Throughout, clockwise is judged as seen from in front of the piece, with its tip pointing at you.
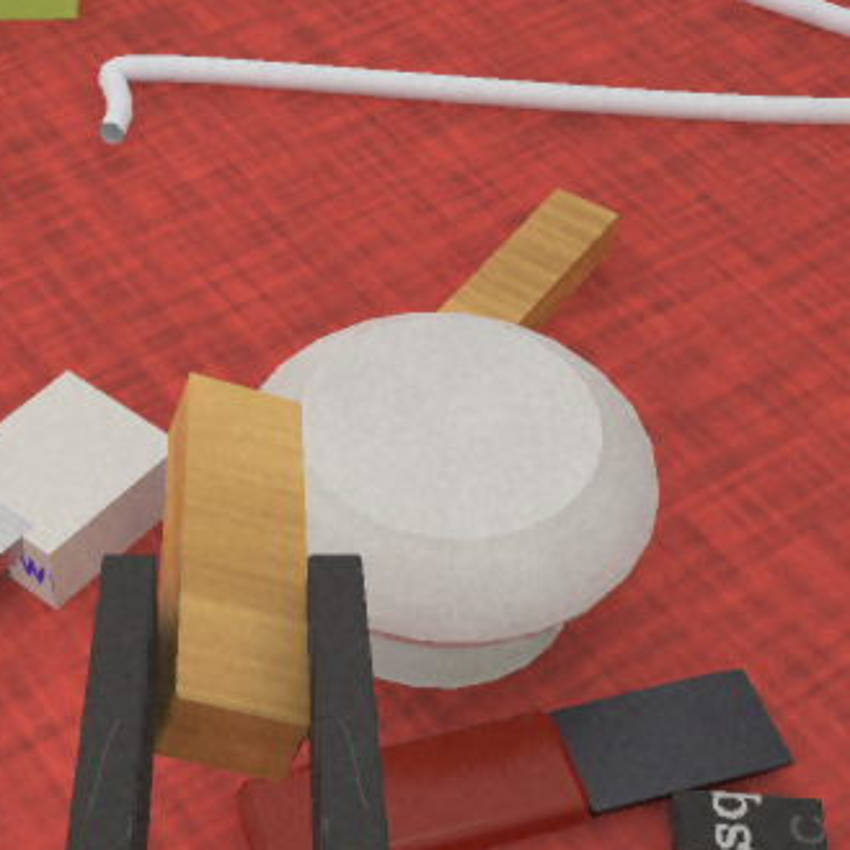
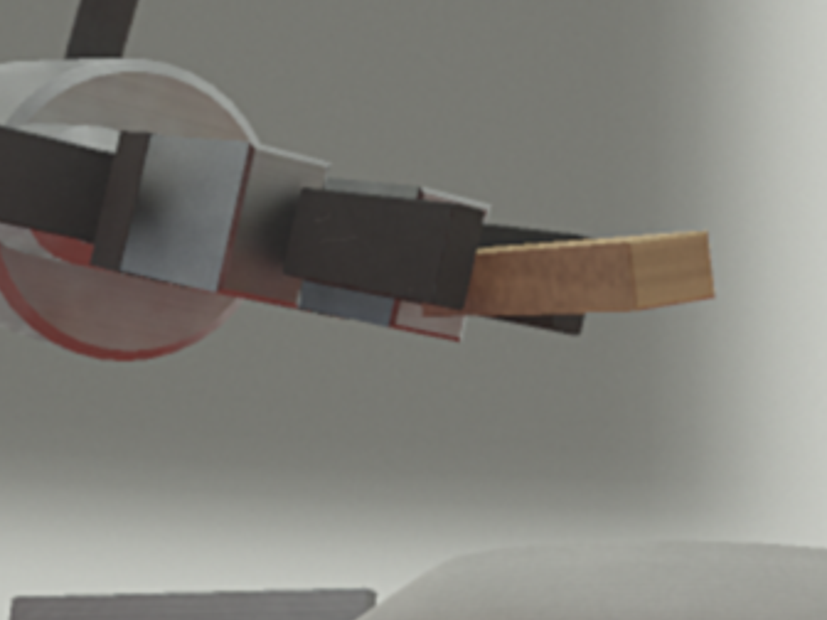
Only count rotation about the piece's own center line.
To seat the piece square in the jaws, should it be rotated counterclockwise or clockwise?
Clockwise
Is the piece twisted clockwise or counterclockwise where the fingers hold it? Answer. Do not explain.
Counterclockwise
